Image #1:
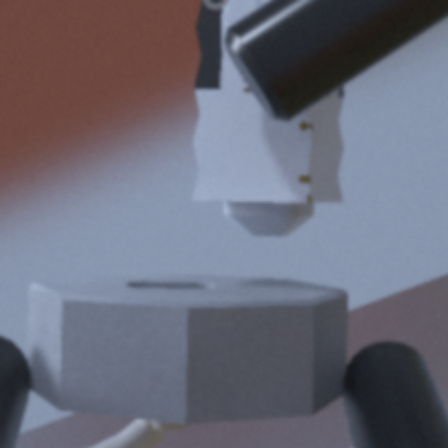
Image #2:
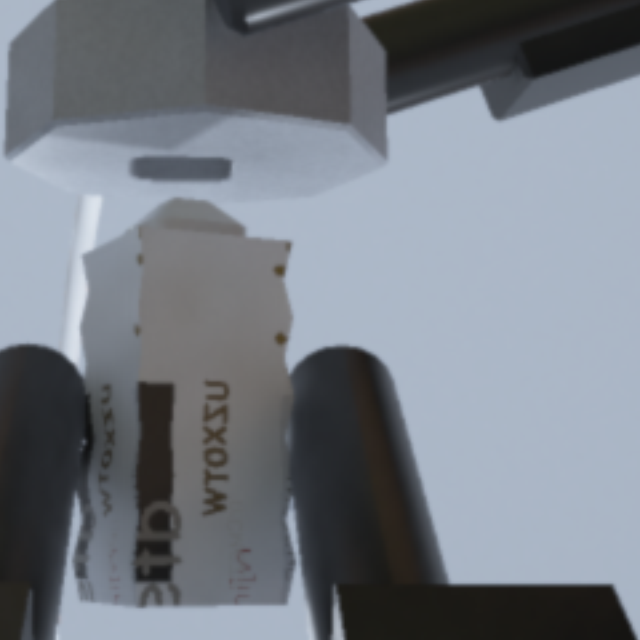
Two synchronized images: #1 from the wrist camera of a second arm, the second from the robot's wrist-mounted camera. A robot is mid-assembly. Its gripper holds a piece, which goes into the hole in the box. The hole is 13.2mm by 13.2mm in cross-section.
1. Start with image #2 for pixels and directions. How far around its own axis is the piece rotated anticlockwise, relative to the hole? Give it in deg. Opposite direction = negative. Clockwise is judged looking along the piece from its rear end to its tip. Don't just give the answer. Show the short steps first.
Across its tip, its midline runs from x=165, y=201 to x=203, y=205
Matched to the hole, that would run from x=163, y=203 to x=205, y=203
So it's rolled about 22° clockwise
Final answer: -22

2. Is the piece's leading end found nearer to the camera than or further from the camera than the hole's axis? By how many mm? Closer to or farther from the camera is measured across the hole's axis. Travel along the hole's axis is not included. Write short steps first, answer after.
Image #2: tip at x=184, y=203, hole at x=181, y=169
Image #1: tip at x=269, y=235, hole at x=170, y=284
Let g be the gap along the axis, d the offset away from image #2's camera, and s the offset to the right in image #2
s ≈ 0.4 mm
In image #2 it looks 4.0 mm out along the axis: 0.97 g + 0.25 d = 4.0
In image #1 it looks 15.3 mm across the axis (right is positive): -1.0 d + 0.01 s = 15.3
Solving: g = 8.1 mm, d = -15.3 mm
Final answer: nearer, 15.3 mm

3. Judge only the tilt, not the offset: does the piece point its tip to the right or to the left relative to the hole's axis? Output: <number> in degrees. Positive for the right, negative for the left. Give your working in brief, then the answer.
Tip at x=184, y=203
30 mm back along its center line: x=182, y=462
If it were straight, that would be at x=182, y=462
The difference has a component of 0.0 px to the left
At about 8.84 px/mm, that's 0.0 / 8.84 = 0.0 mm
Its rear end leans asin(0.0 / 30) = 0° that way
Final answer: 0

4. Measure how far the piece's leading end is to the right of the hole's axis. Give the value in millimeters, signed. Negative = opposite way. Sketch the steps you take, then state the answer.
Tip at x=184, y=203, hole at x=181, y=169
Gap along the axis ≈ 8.0 mm
Pushed straight in, it lands at x=185, y=138
Its miss has a component of 3.6 px to the right
Scale that way ≈ 7.98 px/mm
Offset = 3.6 / 7.98 = 0.5 mm
Final answer: 0.5

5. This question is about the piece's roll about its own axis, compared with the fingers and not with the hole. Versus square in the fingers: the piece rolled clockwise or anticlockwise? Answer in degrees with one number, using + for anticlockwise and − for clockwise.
-24

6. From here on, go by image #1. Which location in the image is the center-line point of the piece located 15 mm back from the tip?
x=270, y=140

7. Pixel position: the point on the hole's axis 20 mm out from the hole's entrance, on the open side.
x=173, y=157

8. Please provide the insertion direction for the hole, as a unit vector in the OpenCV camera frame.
[-0.02, 1.00, -0.03]

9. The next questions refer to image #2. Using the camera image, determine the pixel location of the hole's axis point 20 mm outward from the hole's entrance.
x=179, y=323

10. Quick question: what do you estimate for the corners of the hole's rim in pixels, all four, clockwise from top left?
x=130, y=156, x=234, y=158, x=228, y=182, x=131, y=181

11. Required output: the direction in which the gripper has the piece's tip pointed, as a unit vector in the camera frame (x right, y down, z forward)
[0.00, -0.96, 0.27]

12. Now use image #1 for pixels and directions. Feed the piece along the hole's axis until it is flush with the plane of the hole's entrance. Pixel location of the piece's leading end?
x=268, y=286

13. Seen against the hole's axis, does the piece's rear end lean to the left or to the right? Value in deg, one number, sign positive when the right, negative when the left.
0
